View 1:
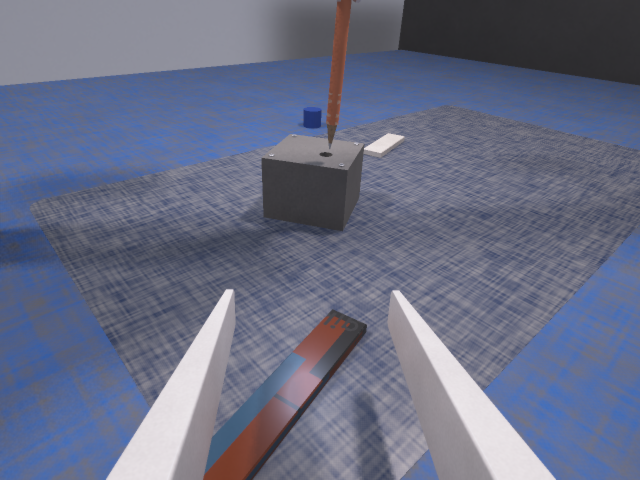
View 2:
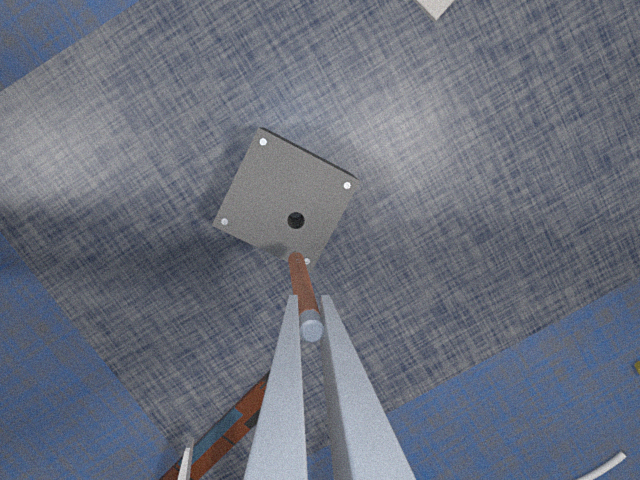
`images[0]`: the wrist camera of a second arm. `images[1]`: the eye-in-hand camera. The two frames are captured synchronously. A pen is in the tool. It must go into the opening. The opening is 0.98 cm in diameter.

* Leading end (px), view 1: (329, 149)
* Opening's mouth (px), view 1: (326, 154)
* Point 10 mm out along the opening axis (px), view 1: (326, 141)
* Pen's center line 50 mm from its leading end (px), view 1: (337, 70)
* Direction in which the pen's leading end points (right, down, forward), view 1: [-0.09, 0.86, 0.50]
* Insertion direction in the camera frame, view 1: [-0.04, 0.85, 0.52]
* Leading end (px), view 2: (294, 251)
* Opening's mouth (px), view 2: (296, 220)
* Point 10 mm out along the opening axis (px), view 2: (296, 224)
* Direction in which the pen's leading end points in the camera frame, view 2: [-0.10, -0.22, 0.97]
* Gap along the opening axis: 9.4 mm
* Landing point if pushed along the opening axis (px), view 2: (294, 247)
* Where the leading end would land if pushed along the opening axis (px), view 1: (328, 162)
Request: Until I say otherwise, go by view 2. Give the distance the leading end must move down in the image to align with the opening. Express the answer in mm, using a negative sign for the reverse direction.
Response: -15.3
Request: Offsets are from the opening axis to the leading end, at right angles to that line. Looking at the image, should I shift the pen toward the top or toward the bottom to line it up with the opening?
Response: Shift it toward the top of the image.
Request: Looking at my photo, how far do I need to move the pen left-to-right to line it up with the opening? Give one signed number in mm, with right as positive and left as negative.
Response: +1.2 mm
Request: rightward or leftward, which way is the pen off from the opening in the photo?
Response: leftward
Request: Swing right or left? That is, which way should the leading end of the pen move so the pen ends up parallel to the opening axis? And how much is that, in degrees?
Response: Right, 3°
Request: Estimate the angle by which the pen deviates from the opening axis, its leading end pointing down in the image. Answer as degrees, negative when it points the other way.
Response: 1
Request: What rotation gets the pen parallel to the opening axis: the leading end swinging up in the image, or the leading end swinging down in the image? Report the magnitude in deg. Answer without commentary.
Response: Up, 1°
